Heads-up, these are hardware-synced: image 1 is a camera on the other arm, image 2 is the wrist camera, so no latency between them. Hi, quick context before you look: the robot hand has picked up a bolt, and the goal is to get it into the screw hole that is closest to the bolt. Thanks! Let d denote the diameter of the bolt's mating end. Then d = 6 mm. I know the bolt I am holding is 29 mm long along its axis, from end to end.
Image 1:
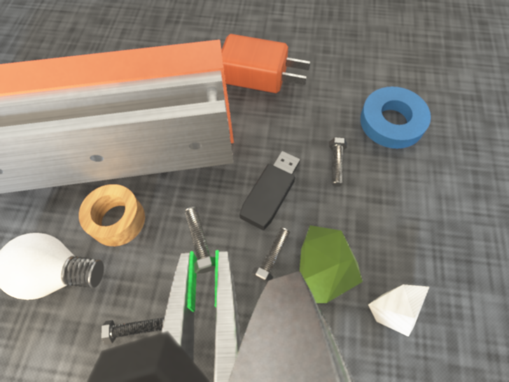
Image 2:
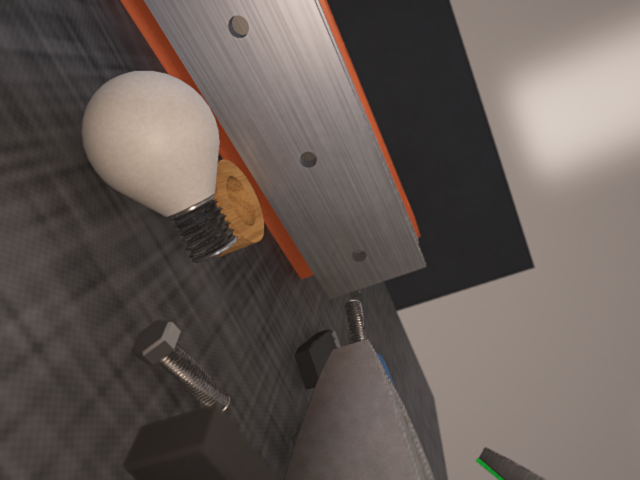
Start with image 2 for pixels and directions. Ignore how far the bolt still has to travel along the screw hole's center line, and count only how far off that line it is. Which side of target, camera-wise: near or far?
Near.
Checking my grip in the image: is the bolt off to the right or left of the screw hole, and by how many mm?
Left, 4 mm
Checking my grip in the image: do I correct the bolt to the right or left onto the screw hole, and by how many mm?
Right, 4 mm
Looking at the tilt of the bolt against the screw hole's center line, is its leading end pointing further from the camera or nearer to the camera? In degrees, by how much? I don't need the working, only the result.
10 degrees nearer
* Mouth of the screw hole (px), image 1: (195, 145)
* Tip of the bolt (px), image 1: (190, 209)
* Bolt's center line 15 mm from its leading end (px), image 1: (198, 239)
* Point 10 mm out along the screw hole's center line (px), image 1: (196, 163)
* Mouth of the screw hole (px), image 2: (358, 255)
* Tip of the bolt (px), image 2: (353, 304)
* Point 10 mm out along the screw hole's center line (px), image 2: (360, 270)
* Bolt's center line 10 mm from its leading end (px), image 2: (356, 328)
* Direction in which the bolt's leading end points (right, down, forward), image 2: [-0.04, -0.70, 0.71]
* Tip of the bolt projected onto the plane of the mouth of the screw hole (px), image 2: (349, 249)
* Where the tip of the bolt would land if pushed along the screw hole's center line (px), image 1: (186, 149)
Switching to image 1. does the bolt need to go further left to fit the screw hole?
no
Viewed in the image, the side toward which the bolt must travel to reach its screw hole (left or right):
Right
